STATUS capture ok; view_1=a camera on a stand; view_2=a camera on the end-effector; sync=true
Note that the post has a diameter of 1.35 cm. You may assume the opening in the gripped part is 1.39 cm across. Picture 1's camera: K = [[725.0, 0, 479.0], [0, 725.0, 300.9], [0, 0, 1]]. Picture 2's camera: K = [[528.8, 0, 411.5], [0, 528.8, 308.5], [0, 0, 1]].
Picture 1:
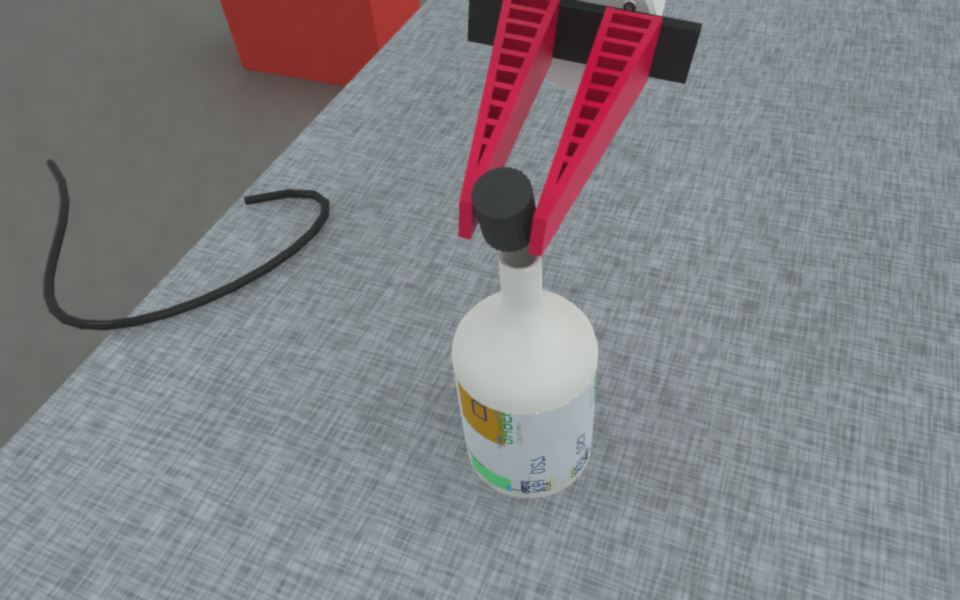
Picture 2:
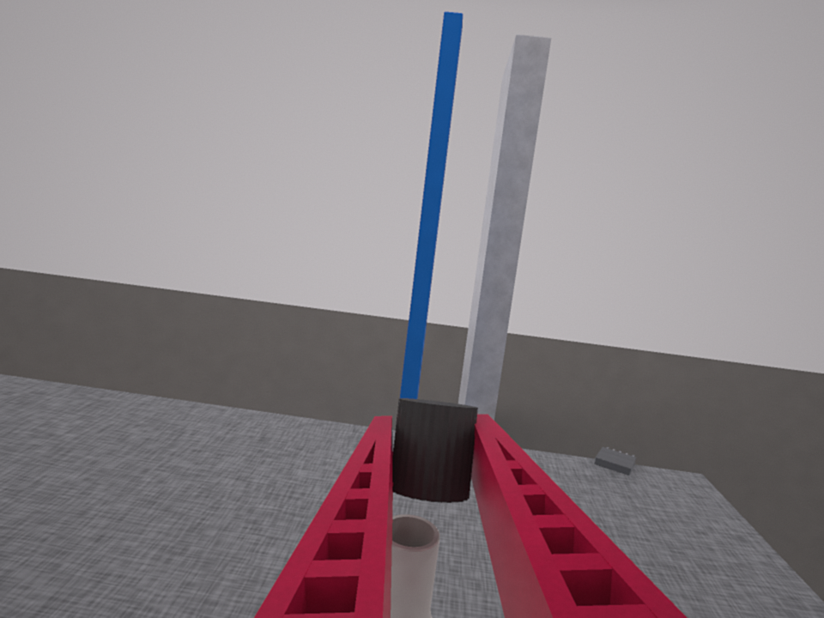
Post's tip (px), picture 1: (519, 255)
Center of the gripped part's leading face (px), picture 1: (510, 227)
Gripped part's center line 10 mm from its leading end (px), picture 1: (505, 209)
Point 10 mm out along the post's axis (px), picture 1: (518, 231)
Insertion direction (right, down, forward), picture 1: [0.07, 0.67, 0.74]
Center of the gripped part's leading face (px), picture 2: (429, 492)
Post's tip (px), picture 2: (409, 531)
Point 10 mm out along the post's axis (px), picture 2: (415, 489)
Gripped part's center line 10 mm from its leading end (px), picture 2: (433, 444)
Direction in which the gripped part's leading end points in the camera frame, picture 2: [-0.11, 0.99, -0.13]
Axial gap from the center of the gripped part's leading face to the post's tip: 10.3 mm
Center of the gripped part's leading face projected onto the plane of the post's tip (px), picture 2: (423, 535)
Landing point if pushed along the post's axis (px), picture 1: (511, 251)
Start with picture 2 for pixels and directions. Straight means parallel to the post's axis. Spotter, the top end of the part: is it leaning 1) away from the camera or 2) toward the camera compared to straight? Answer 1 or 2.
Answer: 1
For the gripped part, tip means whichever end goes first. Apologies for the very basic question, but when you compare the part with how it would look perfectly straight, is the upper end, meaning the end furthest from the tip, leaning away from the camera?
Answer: Yes
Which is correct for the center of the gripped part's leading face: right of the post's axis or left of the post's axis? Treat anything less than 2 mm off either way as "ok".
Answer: Right
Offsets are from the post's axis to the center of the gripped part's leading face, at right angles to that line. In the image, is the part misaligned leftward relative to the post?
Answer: No
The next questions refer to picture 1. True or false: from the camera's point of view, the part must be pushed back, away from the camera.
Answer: False
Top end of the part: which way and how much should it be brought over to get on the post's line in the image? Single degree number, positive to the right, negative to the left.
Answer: 5.5°
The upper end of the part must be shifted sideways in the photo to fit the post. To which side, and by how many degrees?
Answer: Right, 5.5°
